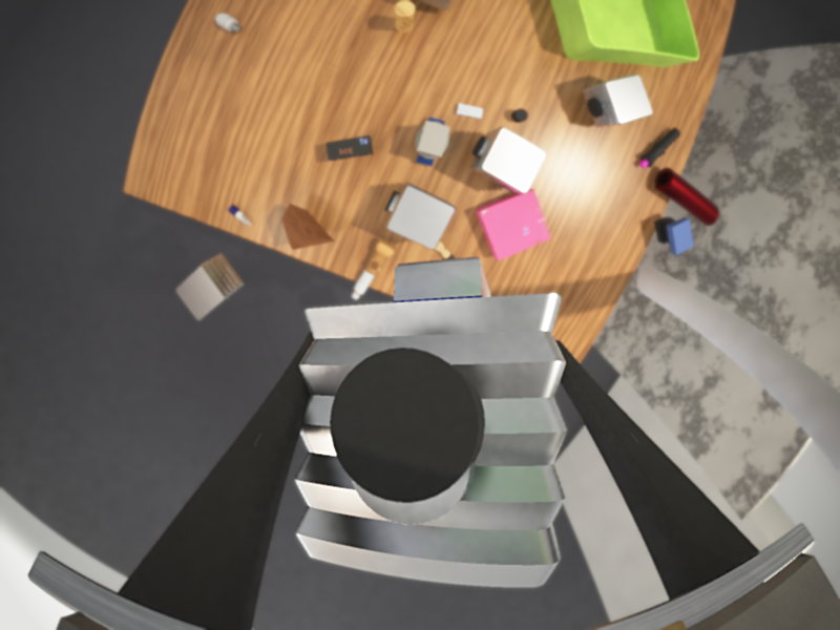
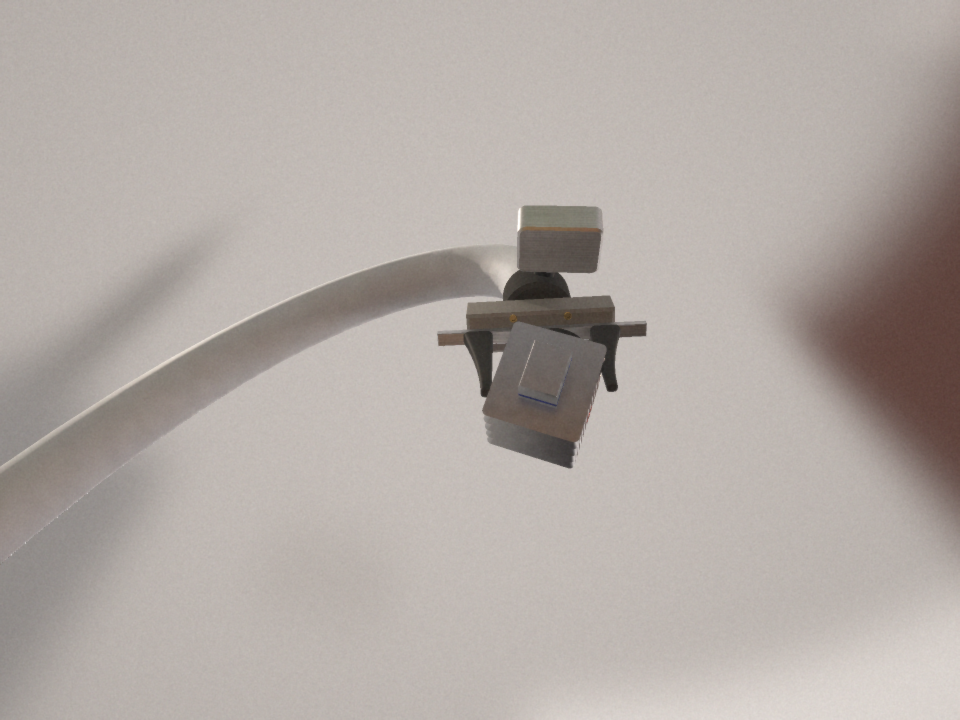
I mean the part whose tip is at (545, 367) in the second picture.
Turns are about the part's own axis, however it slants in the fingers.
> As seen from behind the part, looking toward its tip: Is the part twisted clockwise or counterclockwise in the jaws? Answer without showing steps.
counterclockwise
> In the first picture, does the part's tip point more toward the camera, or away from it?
away
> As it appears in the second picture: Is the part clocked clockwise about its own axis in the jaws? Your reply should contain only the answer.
yes
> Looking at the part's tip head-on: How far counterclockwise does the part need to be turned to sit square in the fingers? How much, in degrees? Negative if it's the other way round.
20
